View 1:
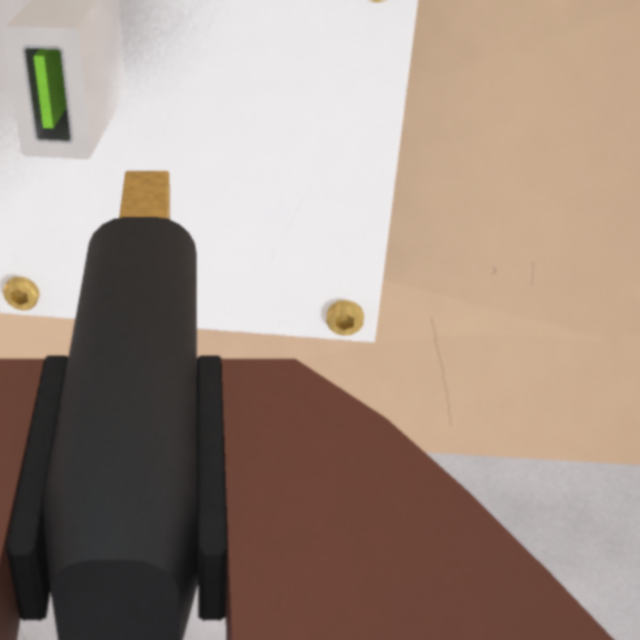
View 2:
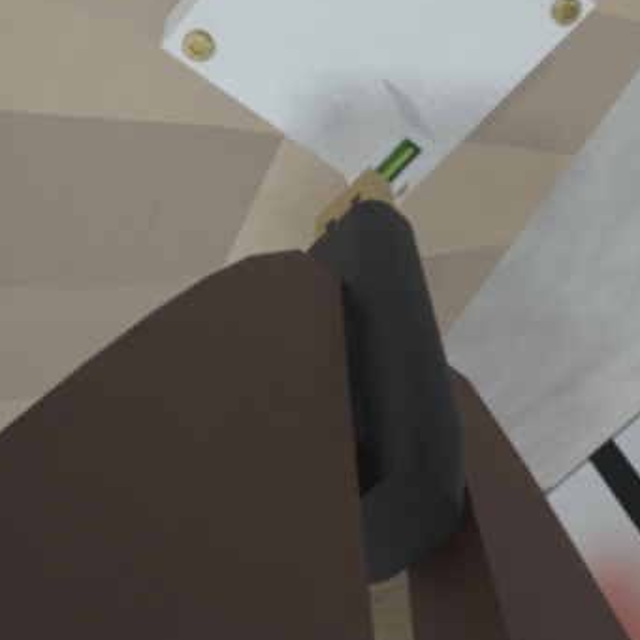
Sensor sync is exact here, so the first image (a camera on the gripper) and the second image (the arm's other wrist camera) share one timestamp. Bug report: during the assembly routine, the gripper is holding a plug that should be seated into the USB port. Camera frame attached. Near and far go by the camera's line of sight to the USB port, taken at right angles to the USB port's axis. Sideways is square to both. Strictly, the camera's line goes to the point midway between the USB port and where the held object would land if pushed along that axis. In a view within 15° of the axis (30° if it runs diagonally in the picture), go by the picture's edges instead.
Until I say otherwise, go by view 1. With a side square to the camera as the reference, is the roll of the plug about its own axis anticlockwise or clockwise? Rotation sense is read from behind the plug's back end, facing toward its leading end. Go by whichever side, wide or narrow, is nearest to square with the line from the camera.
Anticlockwise
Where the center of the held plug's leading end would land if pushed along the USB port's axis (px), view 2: [324, 110]
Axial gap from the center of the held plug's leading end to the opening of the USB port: 29 mm
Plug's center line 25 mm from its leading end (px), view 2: [364, 313]
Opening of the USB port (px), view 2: [393, 165]
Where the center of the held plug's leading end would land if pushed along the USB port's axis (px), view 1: [195, 108]

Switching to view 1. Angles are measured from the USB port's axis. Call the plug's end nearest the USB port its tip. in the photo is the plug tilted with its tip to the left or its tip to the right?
left

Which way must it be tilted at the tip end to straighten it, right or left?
right
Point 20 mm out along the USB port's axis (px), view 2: [421, 228]
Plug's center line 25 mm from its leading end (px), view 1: [137, 371]
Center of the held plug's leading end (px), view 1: [149, 223]
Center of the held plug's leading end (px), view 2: [352, 201]
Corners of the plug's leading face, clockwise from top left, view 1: [124, 169], [169, 169], [171, 273], [129, 273]

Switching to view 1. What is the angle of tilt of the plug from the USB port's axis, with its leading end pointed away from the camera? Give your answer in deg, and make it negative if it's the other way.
5

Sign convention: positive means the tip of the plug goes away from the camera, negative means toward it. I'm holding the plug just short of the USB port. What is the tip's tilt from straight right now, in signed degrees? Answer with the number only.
5
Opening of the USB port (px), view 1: [48, 95]
